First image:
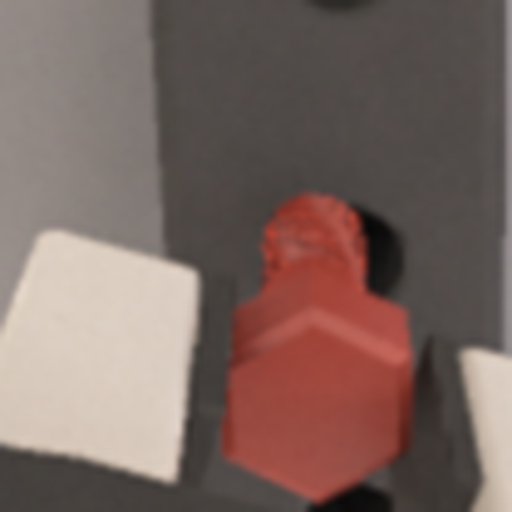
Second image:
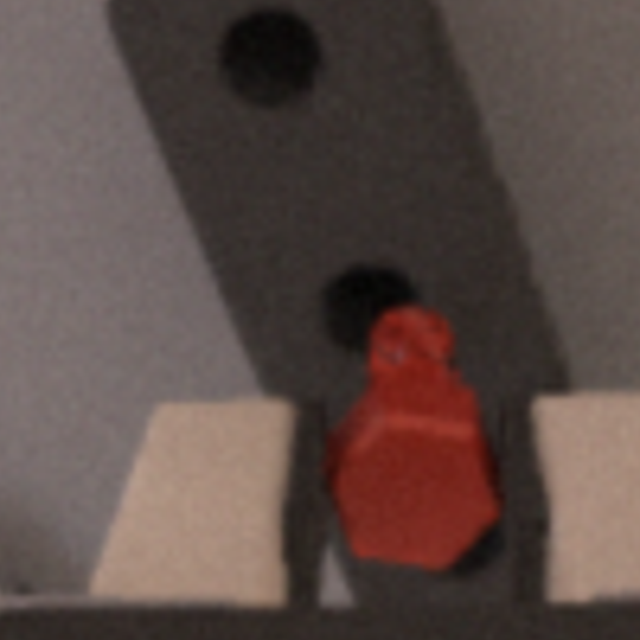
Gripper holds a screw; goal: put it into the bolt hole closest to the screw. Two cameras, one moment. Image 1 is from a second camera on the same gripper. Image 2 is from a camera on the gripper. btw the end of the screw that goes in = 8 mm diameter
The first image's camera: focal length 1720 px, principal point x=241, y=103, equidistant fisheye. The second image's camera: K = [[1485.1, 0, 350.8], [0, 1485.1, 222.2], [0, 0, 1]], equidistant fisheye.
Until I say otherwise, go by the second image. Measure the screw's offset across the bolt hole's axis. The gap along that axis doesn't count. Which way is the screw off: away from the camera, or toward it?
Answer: away
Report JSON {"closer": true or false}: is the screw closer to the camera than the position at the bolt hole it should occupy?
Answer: {"closer": false}
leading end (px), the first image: x=312, y=237
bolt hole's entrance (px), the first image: x=348, y=262
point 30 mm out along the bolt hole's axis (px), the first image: x=359, y=431
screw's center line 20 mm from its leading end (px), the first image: x=314, y=340
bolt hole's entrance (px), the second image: x=371, y=313
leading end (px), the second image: x=412, y=344
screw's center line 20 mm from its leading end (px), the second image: x=413, y=434
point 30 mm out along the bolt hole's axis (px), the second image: x=364, y=450
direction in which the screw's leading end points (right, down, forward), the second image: [0.03, -0.29, 0.96]
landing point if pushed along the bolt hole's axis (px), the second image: x=412, y=334
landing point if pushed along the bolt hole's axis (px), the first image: x=312, y=226
